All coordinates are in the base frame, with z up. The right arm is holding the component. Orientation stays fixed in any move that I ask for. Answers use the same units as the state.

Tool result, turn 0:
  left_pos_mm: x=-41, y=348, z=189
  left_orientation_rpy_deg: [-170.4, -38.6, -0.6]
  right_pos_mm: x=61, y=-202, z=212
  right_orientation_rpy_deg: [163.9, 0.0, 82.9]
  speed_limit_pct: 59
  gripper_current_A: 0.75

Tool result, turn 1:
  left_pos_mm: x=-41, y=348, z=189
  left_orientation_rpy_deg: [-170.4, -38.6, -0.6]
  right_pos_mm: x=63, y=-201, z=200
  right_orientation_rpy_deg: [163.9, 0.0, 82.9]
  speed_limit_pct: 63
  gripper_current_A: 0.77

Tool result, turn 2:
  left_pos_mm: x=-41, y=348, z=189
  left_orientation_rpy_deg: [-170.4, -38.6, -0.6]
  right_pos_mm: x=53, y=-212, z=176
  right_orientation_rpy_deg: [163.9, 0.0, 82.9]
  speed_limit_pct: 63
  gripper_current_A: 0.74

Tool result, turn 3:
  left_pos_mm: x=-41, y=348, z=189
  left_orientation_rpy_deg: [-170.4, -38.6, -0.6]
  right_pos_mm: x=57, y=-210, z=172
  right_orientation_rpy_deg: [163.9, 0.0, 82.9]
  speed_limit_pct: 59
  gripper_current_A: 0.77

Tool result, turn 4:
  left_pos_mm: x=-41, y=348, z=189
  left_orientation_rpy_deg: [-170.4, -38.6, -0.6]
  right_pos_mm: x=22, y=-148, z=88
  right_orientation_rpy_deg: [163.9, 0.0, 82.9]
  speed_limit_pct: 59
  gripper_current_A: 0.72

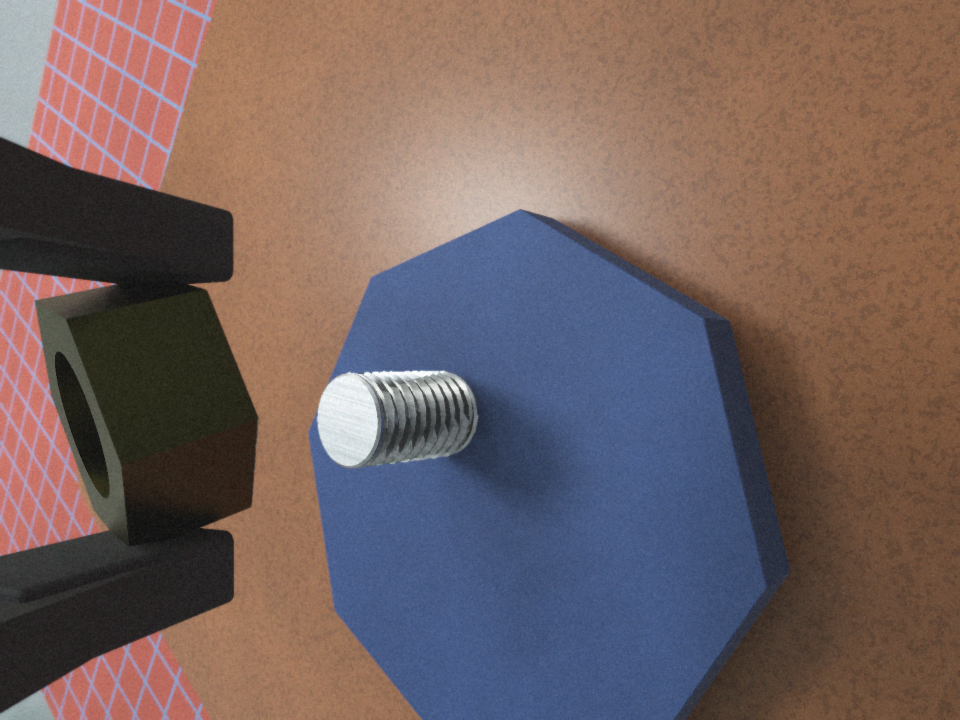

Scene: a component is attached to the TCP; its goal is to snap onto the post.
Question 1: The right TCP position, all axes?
x=22, y=-148, z=88

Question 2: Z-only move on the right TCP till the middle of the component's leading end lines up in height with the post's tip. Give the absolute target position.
x=22, y=-148, z=47

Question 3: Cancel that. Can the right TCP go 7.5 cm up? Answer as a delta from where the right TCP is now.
x=0, y=0, z=75
